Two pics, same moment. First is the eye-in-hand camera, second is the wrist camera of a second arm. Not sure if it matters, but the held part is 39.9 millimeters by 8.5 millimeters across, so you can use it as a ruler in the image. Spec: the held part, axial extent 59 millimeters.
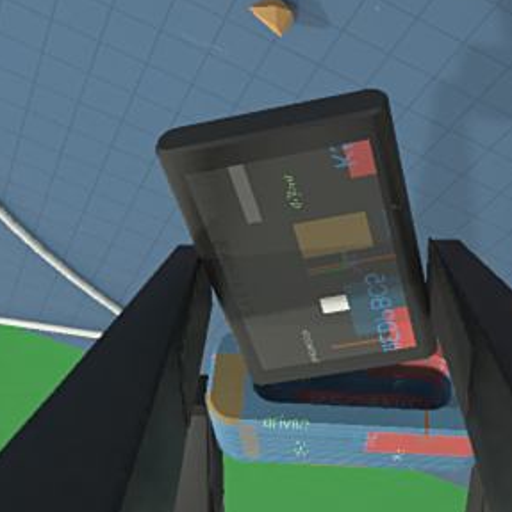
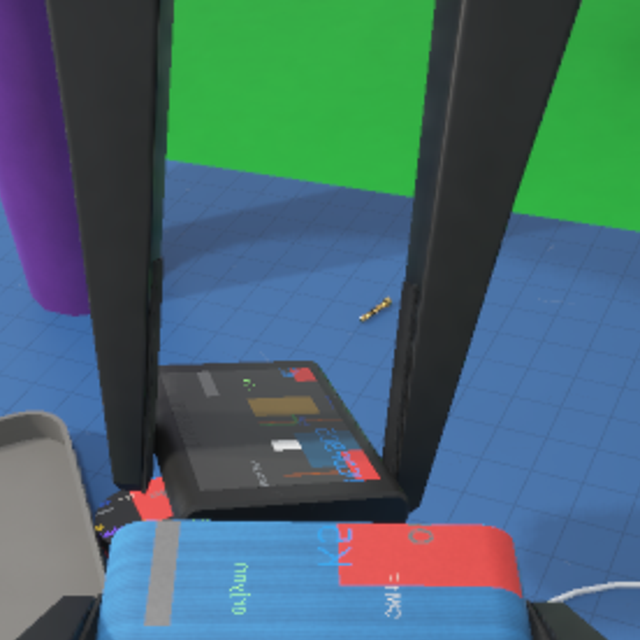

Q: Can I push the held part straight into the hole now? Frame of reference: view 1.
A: No. Swing the held part's tail end 15° to the right and 16° nearer to the camera, pivoting on its leading end. Roll it 5° clockwise, as seen from its tail end. Shift the held part 2.4 mm to the right. Then guide it straight in.
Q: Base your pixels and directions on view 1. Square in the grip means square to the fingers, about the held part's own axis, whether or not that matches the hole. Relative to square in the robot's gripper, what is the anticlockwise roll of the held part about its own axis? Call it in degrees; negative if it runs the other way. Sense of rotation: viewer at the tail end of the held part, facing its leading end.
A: -2
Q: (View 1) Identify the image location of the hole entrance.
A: (353, 378)
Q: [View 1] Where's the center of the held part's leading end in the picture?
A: (343, 359)
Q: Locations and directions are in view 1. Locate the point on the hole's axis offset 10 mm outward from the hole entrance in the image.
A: (354, 358)
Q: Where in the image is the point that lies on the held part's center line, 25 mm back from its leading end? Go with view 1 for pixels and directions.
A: (315, 270)
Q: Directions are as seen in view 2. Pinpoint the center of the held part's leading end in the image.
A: (298, 521)
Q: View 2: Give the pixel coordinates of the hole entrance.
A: (313, 565)
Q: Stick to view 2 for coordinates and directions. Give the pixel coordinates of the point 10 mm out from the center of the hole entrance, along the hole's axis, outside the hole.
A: (312, 519)
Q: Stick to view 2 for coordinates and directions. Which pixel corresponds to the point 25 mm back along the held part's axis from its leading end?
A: (265, 453)
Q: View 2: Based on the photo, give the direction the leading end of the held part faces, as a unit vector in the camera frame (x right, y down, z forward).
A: [0.26, 0.54, -0.80]
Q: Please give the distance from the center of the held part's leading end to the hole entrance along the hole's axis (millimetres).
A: 9.4
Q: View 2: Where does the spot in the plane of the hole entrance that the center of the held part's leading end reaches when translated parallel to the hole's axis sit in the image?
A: (298, 565)
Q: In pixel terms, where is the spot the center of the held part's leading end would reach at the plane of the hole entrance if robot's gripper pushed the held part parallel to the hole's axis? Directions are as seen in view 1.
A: (342, 377)
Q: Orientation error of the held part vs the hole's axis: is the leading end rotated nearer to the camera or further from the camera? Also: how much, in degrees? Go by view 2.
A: 17° nearer
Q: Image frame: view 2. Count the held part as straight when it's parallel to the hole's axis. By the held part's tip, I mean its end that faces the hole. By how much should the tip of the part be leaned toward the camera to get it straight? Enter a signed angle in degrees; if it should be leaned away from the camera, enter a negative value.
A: -17°
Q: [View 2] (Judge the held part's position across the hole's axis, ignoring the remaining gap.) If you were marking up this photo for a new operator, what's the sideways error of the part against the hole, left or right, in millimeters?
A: Left, 2.4 mm
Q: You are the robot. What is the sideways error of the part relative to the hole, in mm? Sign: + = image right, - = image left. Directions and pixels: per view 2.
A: -2.4 mm
